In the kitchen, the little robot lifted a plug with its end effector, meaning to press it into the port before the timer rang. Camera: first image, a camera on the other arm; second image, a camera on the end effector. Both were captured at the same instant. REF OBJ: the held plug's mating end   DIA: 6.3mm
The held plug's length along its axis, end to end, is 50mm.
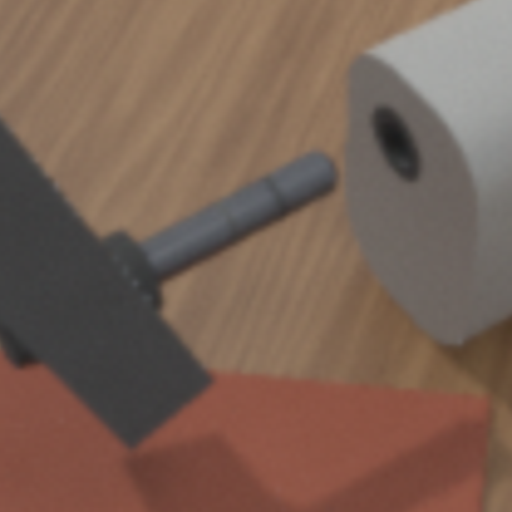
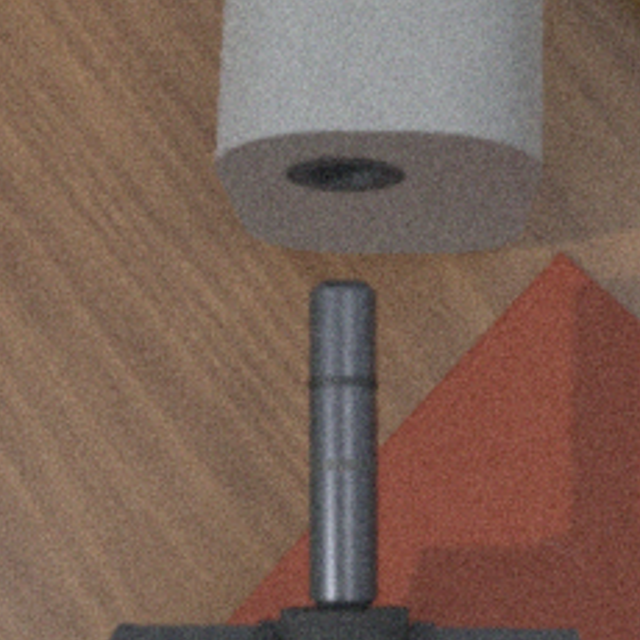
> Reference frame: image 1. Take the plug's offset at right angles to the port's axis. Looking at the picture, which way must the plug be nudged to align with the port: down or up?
Down

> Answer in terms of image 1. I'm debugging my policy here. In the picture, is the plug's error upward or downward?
Upward

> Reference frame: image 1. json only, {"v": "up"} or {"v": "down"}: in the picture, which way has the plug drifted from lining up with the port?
{"v": "up"}

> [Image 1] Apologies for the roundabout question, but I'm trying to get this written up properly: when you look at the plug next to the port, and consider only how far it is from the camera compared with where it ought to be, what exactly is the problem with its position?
It's too close to the camera

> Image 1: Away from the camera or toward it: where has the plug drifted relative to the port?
Toward it

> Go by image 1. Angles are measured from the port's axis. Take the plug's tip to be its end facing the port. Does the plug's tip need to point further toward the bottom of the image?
Yes

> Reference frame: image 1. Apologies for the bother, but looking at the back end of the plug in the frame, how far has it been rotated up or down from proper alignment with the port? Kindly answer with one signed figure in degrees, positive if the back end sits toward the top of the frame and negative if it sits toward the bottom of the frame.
-2°
